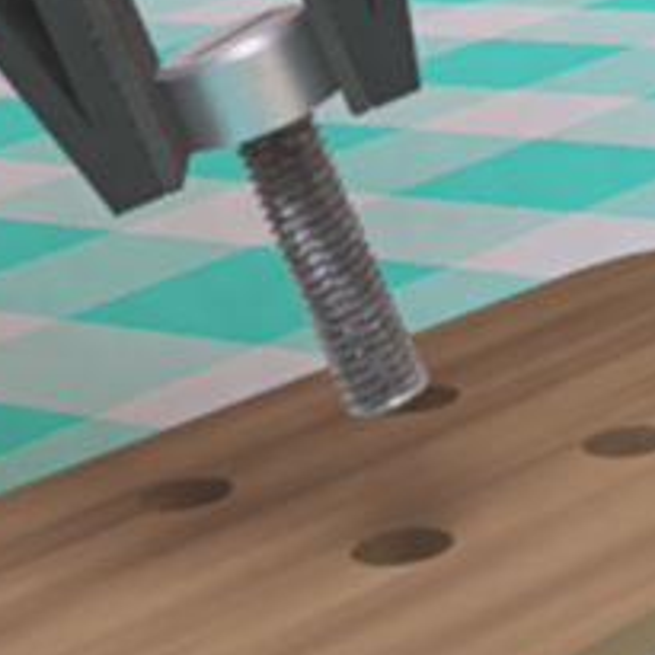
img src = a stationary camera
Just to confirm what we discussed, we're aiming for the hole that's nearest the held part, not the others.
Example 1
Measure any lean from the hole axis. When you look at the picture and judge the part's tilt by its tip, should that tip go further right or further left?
The tip should go further left.
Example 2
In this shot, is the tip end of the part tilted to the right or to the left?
It's tilted to the right.
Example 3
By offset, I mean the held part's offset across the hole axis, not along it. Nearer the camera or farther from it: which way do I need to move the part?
Farther from it.
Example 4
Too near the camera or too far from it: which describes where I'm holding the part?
Too near the camera.
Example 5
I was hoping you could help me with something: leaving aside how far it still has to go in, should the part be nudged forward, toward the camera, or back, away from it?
back
